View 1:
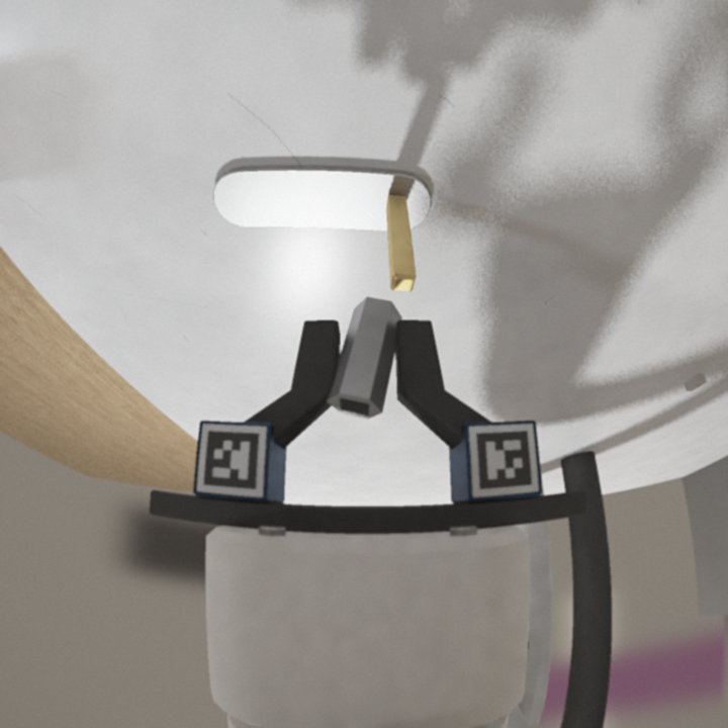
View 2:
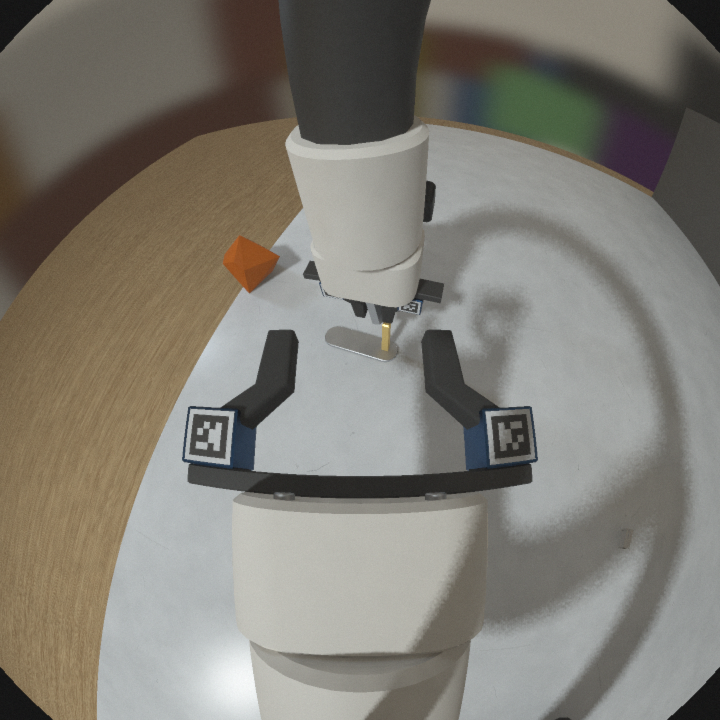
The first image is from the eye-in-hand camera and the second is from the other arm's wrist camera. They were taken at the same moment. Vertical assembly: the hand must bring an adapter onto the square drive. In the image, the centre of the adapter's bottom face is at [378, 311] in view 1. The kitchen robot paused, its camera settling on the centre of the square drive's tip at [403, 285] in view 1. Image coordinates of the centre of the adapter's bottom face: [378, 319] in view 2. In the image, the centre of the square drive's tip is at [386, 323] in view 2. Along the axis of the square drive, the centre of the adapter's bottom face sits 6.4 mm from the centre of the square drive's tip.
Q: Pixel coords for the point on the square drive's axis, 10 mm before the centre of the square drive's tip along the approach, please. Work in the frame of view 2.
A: [386, 315]
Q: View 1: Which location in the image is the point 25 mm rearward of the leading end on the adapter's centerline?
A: [357, 395]
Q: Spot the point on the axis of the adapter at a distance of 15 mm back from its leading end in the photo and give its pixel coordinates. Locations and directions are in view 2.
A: [374, 307]
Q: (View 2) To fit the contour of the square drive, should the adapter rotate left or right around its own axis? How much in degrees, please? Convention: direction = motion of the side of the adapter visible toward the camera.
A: Left, 2.7 degrees
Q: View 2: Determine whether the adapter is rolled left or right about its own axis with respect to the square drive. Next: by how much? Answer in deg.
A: Right, 2.7 degrees
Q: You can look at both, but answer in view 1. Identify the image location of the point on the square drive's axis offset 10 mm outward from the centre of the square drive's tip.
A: [405, 314]
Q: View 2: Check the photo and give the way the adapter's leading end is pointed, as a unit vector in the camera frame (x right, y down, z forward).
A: [0.24, 0.58, 0.78]
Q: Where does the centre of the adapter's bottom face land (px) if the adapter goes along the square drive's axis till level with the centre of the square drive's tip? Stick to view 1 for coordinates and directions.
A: [377, 293]
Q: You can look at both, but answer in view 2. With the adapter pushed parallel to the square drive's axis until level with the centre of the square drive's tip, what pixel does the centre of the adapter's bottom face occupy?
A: [378, 324]
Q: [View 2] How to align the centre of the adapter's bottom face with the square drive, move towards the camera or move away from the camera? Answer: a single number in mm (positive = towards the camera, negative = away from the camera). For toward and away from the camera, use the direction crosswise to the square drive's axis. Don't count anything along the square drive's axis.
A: -2
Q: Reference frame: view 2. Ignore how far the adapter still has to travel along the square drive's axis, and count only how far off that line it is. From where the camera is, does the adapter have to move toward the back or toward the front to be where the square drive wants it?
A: back
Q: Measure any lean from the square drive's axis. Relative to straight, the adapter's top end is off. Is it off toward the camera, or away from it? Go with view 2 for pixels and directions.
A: away
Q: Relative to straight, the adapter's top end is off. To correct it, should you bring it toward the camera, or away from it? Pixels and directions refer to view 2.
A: toward
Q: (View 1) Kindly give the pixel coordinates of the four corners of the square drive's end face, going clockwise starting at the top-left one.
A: [394, 277], [414, 279], [411, 292], [392, 291]
